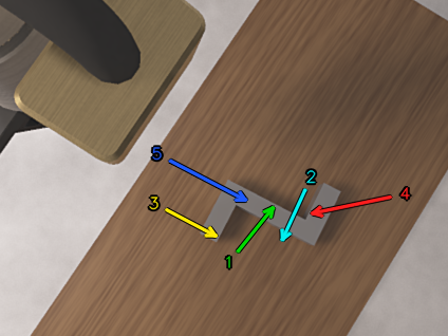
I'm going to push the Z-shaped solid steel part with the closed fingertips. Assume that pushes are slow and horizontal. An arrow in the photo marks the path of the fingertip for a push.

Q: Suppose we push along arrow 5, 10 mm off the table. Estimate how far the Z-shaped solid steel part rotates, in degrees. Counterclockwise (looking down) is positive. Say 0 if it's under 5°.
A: 0
